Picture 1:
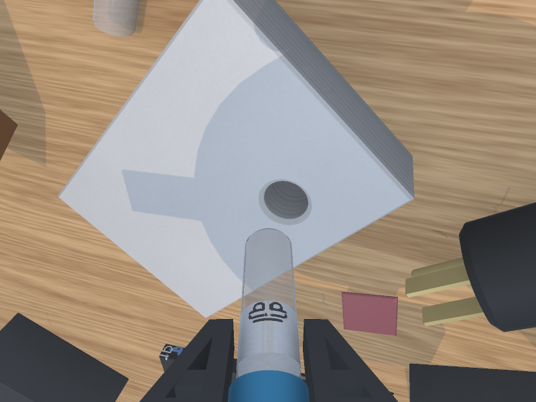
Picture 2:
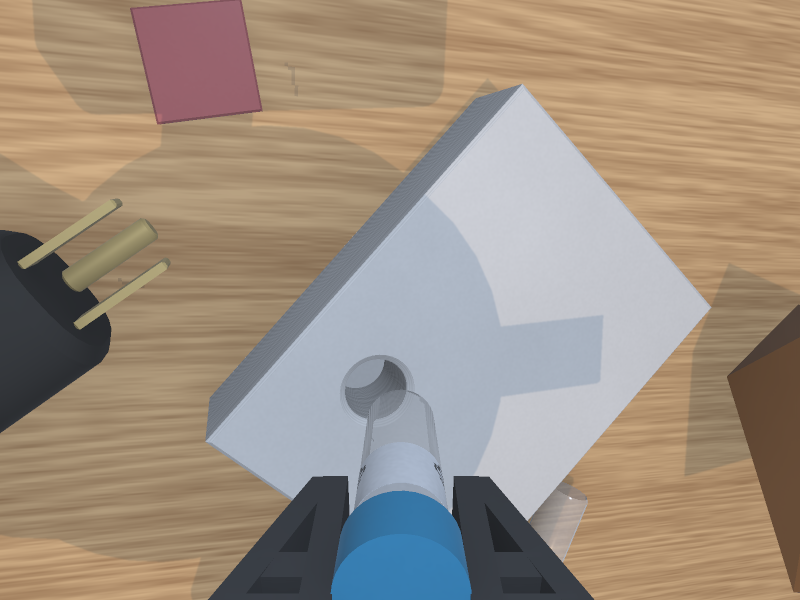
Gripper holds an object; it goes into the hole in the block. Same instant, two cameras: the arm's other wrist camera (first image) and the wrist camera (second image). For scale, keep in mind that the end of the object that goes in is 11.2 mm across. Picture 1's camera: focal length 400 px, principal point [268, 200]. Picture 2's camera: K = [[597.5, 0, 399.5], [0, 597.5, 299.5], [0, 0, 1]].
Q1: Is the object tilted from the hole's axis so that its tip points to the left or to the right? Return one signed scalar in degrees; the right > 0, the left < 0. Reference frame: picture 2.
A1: 15
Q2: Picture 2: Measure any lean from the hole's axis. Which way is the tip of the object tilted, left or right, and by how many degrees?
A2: Right, 15 degrees
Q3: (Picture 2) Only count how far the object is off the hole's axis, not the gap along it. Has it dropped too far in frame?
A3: No
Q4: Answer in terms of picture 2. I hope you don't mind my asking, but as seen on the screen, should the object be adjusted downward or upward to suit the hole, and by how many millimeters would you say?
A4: Downward, 1.0 mm
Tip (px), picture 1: [268, 244]
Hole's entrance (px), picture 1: [284, 203]
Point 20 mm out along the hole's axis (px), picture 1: [264, 250]
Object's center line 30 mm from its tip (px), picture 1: [268, 356]
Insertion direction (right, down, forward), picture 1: [0.27, -0.55, 0.79]
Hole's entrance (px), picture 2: [377, 391]
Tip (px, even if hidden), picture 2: [400, 419]
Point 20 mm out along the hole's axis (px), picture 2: [405, 433]
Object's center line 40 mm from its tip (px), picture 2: [401, 566]
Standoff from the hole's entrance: 16.5 mm
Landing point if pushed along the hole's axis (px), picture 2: [378, 386]
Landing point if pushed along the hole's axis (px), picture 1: [284, 206]
